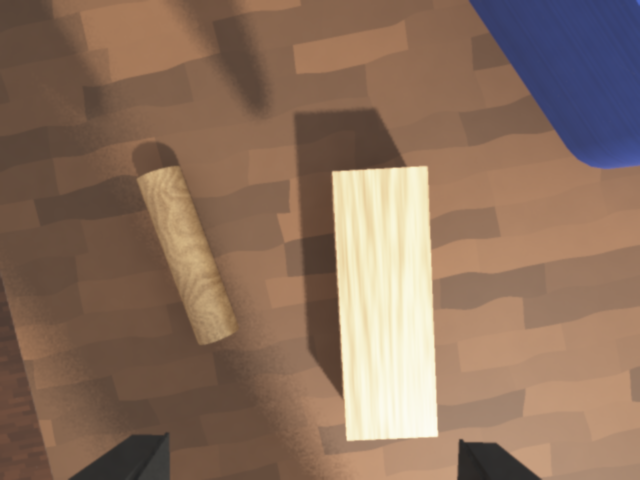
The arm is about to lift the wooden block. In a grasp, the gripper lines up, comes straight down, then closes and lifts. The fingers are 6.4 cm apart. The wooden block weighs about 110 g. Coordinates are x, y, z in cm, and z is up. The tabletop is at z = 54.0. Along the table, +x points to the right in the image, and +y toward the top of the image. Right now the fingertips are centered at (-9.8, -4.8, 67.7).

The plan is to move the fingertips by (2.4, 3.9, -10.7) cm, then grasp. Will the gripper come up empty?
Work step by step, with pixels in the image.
Open fingertips: (302, 241) and (446, 243)
Their height above the table: 3.0 cm
Way in: clear.
The fingers overlap it by 1.0 cm from their tips.
Width at the pads: 4.0 cm
Once gripped, the pads press on it about 5° from head-on.
Weight: about 110 g
Center of mass: (380, 297), 2.7 cm horizontally from the middle of where it's gripped
The pads can hold that.
Answer: No.
